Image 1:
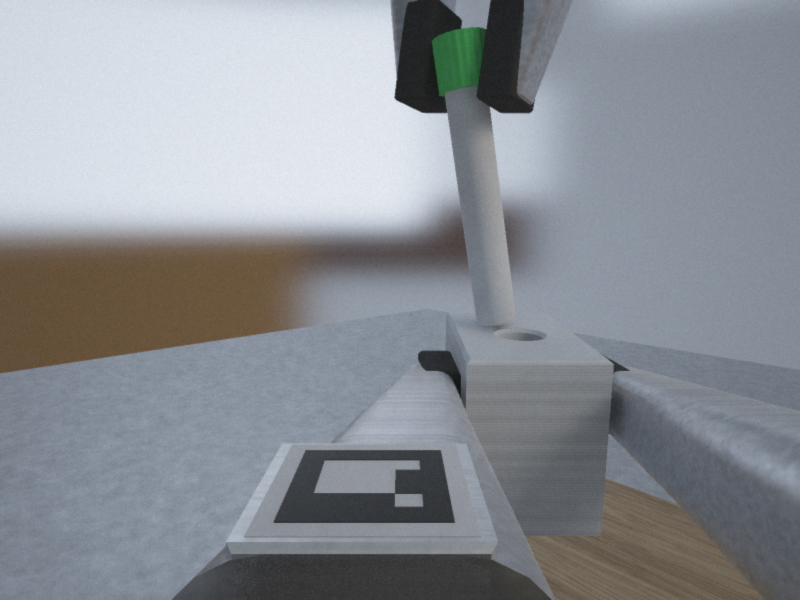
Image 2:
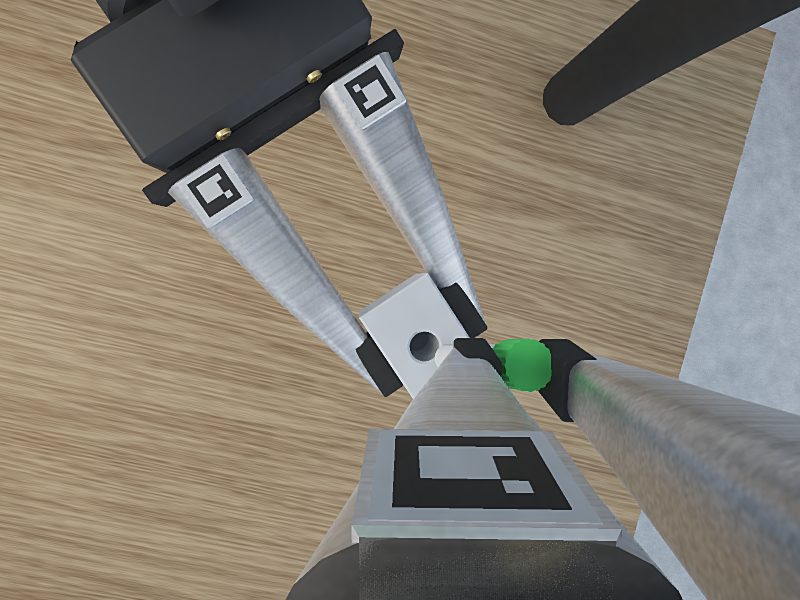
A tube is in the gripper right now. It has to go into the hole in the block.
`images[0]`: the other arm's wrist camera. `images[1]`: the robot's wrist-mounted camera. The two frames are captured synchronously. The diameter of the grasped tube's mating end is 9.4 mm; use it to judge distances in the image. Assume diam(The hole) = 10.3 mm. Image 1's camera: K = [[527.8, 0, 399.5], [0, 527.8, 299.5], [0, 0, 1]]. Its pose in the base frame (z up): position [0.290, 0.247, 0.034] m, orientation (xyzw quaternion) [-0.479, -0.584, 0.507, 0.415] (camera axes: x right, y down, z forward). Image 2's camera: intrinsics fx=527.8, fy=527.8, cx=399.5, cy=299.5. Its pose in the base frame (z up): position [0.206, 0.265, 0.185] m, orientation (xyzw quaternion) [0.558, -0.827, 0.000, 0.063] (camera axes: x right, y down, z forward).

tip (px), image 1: (496, 320)
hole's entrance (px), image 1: (520, 334)
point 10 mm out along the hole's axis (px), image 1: (521, 290)
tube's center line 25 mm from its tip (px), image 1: (482, 216)
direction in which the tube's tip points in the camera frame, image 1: [0.16, 0.96, 0.21]
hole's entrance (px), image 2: (424, 346)
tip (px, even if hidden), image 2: (447, 358)
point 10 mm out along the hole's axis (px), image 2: (428, 350)
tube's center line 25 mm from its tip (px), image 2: (471, 360)
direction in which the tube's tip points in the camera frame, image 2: [-0.20, 0.08, 0.98]
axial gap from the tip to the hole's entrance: 1.7 mm
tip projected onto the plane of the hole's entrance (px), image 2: (446, 357)
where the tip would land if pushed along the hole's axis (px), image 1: (495, 327)

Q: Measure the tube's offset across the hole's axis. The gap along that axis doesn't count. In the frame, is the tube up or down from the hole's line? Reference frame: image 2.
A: It's down from the line in the frame.

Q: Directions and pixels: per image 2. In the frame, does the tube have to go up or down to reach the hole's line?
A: It has to go up in the frame.

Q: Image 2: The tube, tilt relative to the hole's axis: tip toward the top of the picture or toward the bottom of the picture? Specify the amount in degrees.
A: down, 7 degrees

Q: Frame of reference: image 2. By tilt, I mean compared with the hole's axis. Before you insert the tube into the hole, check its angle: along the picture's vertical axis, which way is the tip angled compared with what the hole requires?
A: Down

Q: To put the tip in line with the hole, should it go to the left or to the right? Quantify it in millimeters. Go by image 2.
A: left, 7.5 mm

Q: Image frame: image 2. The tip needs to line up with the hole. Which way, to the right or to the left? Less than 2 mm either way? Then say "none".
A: left

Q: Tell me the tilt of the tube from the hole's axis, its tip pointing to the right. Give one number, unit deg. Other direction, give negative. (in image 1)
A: 9

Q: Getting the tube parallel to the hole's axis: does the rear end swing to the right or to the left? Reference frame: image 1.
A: right
